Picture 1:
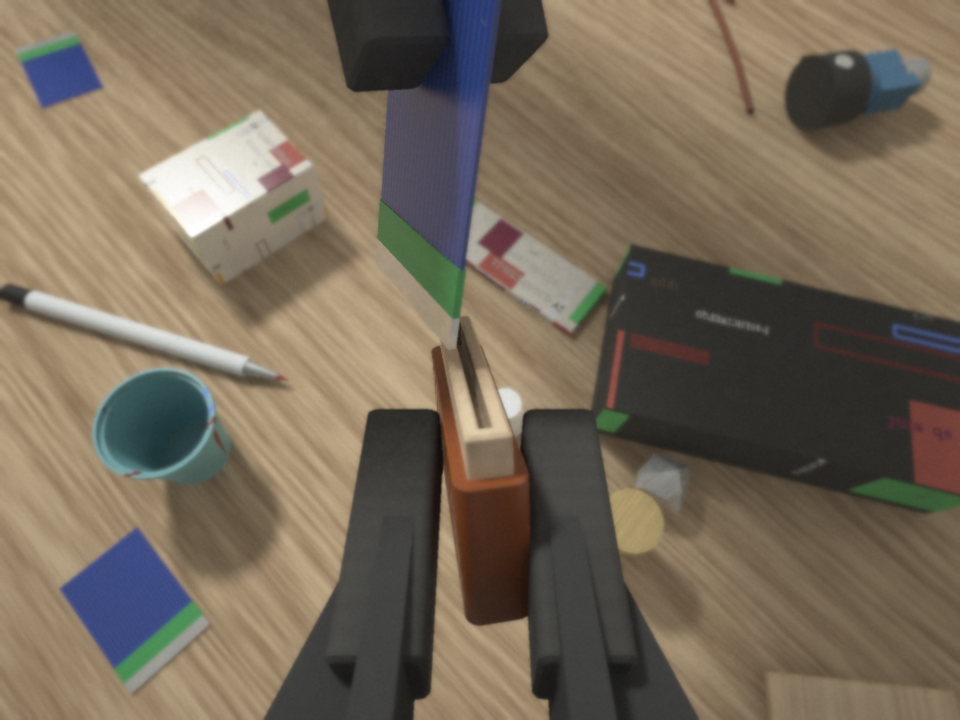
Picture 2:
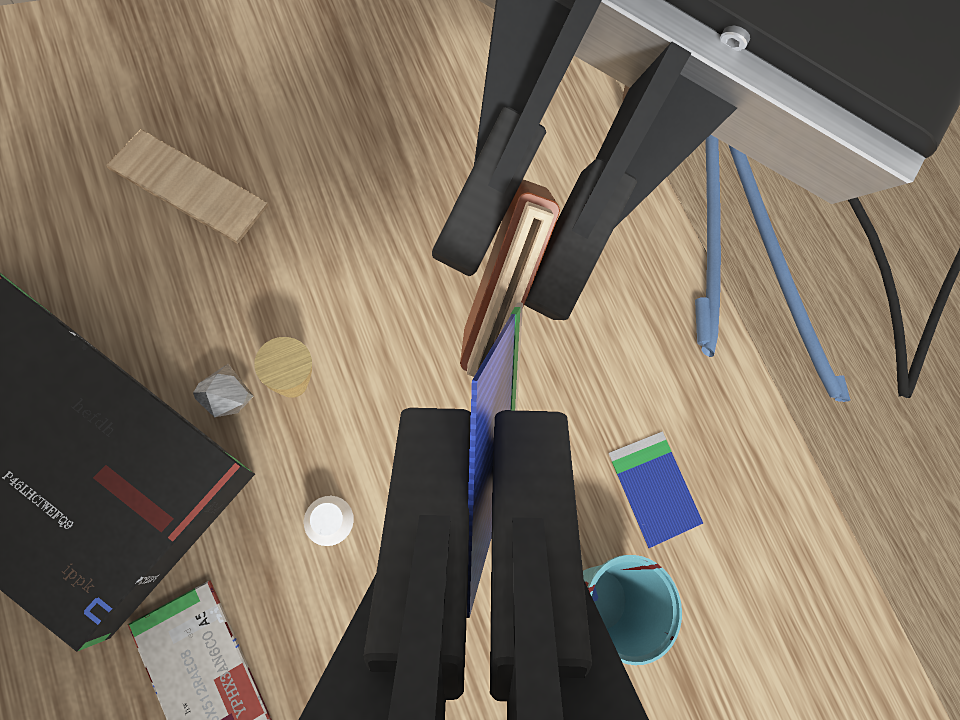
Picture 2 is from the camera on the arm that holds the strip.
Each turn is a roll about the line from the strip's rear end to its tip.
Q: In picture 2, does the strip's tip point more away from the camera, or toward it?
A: away

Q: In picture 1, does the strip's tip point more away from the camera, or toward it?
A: away
